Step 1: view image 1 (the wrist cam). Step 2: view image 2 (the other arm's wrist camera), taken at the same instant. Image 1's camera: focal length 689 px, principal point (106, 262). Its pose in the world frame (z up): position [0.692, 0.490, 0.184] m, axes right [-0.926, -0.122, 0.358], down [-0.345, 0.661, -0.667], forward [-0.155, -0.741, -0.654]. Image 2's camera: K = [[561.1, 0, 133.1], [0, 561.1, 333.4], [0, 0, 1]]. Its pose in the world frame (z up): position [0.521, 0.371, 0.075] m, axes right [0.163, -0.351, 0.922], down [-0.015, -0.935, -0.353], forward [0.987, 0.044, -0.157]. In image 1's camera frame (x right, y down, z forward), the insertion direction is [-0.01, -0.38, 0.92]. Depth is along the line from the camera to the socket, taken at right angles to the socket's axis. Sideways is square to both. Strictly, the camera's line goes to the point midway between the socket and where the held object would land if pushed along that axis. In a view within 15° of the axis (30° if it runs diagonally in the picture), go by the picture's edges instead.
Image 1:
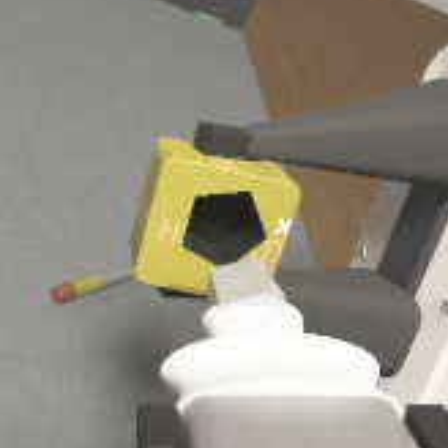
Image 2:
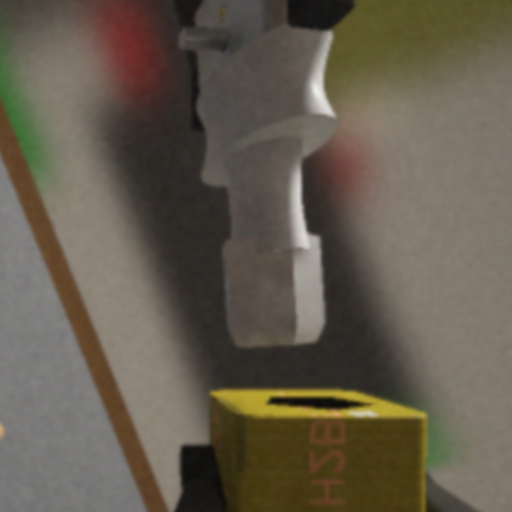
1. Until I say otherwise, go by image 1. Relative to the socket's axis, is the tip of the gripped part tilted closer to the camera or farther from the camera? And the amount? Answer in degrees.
3 degrees closer
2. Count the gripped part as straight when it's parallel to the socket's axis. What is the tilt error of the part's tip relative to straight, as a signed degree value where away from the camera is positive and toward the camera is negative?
-3°
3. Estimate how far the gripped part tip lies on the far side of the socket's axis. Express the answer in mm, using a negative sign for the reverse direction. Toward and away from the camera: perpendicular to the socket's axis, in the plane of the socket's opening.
10.6
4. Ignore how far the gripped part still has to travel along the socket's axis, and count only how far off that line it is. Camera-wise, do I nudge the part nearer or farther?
nearer
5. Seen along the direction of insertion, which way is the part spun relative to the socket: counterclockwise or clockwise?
It's spun counterclockwise.
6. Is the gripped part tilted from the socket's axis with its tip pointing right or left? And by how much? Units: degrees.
3 degrees right
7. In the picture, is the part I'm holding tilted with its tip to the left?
No
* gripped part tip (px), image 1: (239, 286)
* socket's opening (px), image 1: (223, 228)
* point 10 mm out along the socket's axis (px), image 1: (230, 242)
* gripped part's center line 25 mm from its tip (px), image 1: (258, 341)
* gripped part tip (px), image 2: (273, 344)
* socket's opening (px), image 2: (315, 402)
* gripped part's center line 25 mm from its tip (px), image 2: (264, 215)
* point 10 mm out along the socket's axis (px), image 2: (315, 353)
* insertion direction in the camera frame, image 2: [0.00, 1.00, 0.02]
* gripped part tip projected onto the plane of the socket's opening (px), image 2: (272, 405)
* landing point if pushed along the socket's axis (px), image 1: (230, 267)
